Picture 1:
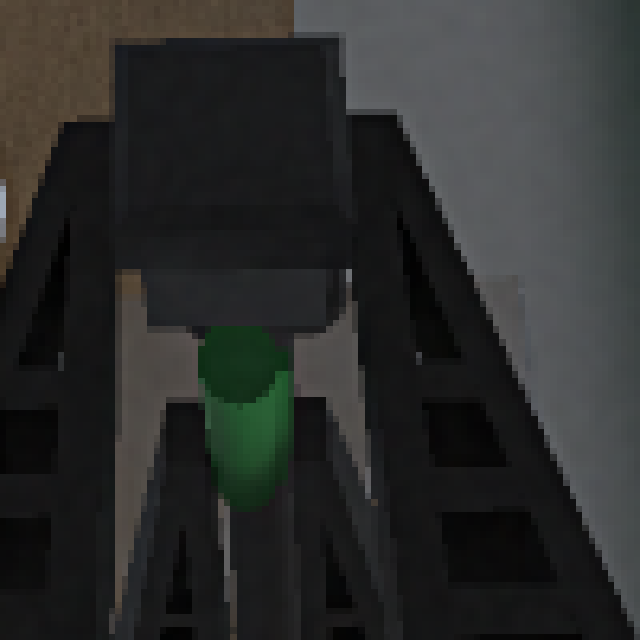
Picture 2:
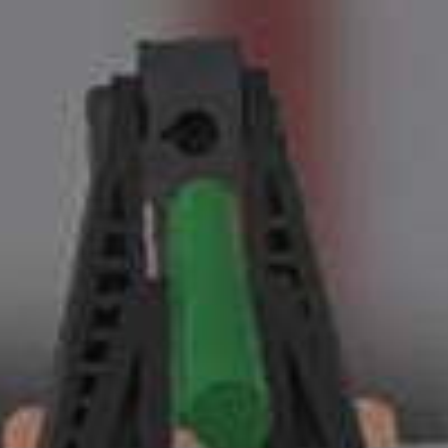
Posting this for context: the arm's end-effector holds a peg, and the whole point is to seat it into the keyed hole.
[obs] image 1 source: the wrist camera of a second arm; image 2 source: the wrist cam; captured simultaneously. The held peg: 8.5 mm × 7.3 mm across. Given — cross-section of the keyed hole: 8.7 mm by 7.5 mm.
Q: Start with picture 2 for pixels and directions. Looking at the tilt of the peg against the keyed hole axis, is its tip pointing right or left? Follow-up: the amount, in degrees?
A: 0°
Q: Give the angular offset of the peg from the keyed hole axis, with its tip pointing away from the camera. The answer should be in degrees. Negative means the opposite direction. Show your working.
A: If it were straight, the peg would be seen about 25° from end-on
It's seen about 19° from end-on
Its tail end leans 25 - 19 = 6° towards the camera, so its tip points away from the camera
So: +6
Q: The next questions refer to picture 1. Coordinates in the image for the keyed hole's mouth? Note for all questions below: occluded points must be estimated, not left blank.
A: (234,254)
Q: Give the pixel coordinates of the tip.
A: (237,361)
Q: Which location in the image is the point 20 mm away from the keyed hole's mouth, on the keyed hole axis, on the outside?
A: (237,342)
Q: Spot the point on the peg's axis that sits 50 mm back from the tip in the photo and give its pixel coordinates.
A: (244,464)
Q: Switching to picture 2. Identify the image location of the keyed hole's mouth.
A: (195,134)
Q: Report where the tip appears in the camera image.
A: (204,207)
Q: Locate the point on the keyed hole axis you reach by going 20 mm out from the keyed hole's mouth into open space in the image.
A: (202,191)
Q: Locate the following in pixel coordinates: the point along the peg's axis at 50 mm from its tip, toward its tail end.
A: (224,381)
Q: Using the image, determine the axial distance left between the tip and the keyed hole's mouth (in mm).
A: 24.7 mm
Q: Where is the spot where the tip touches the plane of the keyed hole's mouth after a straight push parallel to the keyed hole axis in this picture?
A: (195,134)
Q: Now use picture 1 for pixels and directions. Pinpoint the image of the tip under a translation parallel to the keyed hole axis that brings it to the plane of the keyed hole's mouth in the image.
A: (233,255)
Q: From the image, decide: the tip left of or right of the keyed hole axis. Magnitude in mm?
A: 0.0 mm
